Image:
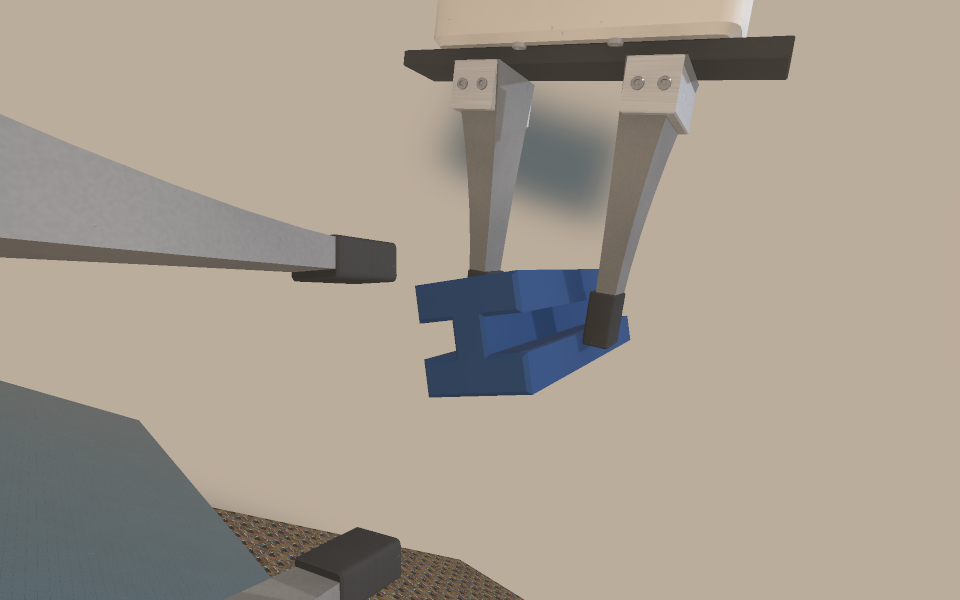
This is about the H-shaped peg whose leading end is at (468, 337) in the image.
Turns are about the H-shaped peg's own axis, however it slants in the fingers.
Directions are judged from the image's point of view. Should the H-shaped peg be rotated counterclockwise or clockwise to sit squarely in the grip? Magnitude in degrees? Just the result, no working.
clockwise, 17°
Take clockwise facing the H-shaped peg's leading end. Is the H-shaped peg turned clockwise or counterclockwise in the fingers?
counterclockwise
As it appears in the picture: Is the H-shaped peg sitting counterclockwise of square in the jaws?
yes
